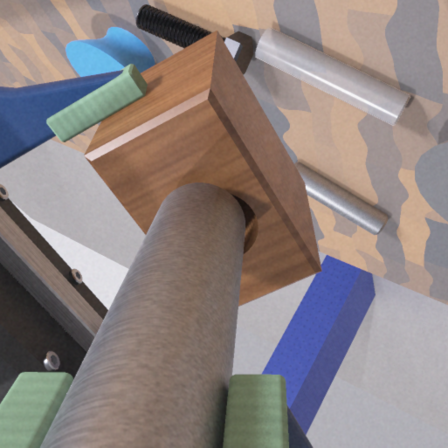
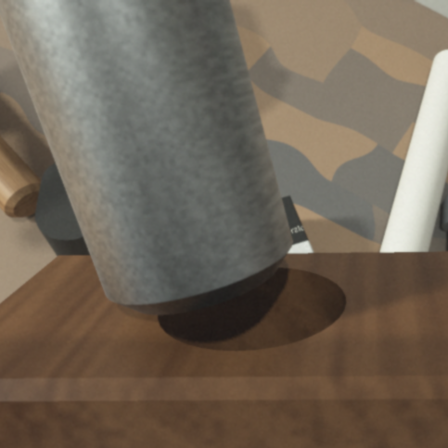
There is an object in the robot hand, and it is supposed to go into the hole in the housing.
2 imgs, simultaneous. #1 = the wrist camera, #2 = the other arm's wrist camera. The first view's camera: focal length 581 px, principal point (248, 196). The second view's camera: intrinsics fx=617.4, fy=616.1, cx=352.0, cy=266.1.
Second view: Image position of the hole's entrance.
(253, 303)

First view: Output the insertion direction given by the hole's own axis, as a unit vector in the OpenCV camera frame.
[-0.01, -0.51, 0.86]

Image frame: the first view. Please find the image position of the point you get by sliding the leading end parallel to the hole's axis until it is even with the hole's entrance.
(202, 214)

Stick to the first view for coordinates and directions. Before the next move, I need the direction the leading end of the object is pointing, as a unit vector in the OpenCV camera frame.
[0.03, -0.33, 0.94]

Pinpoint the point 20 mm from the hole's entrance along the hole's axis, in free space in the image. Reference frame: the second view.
(235, 100)

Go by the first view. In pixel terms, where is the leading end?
(202, 221)

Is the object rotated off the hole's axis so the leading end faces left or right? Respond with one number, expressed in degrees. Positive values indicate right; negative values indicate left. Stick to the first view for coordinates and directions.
+4

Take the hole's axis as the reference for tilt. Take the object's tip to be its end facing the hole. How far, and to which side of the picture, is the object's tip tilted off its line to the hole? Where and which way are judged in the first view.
4° to the right

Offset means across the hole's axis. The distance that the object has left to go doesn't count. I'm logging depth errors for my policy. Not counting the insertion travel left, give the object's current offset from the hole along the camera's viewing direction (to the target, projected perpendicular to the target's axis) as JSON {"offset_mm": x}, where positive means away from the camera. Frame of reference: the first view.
{"offset_mm": -3.3}

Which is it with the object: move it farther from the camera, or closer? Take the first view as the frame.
Move it farther from the camera, 3.3 mm.

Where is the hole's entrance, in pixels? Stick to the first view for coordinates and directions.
(215, 228)

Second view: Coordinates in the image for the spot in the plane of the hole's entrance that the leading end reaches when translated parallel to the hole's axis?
(210, 305)

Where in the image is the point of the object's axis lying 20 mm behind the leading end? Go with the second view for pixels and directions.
(141, 75)

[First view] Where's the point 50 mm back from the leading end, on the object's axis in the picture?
(161, 366)

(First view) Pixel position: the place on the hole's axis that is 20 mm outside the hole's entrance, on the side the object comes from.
(211, 288)

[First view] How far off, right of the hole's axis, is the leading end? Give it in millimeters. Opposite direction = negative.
-2.9

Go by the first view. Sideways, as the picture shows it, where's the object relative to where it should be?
Too far left

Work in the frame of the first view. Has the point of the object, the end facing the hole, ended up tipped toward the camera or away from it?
Away from it

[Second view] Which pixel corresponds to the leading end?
(207, 282)

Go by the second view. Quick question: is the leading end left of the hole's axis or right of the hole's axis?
left

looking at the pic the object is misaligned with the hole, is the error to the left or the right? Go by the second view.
to the left

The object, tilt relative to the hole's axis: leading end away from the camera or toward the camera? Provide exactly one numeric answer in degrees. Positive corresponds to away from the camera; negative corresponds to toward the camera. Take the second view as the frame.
-6

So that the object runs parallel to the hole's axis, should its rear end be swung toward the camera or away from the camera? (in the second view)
toward
